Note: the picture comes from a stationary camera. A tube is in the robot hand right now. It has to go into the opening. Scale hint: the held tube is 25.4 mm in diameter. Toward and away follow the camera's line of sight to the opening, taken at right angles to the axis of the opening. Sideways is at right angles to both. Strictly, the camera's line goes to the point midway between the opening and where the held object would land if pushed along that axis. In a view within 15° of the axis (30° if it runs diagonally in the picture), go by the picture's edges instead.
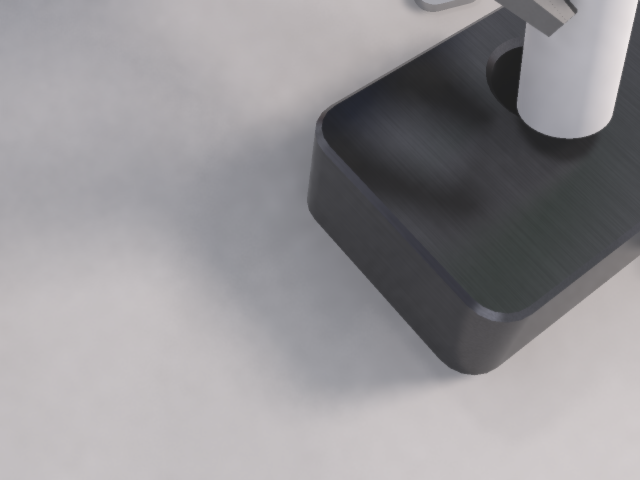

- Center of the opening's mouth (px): (543, 79)
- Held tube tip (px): (564, 106)
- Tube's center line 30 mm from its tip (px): (580, 14)
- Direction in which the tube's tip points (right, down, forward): [0.08, 0.65, 0.76]
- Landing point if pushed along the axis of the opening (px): (561, 113)
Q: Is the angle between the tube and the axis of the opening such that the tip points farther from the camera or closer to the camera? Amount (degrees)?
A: Closer, 5 degrees
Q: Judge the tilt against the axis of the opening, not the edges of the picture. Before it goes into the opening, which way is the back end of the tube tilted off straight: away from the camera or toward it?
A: The back end is tilted 5° away from the camera.
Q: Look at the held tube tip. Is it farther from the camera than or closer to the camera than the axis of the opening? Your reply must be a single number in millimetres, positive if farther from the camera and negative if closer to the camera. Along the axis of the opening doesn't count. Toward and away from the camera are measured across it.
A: -9.2
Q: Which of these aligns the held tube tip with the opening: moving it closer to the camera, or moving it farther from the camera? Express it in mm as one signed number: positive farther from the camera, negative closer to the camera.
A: 9.2
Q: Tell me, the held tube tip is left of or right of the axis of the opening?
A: Right
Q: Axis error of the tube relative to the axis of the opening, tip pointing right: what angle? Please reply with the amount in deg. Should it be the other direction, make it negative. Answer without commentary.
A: 12
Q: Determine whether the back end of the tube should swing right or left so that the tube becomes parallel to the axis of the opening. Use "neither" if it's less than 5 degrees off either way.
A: Right
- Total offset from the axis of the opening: 12.4 mm
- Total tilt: 14 degrees
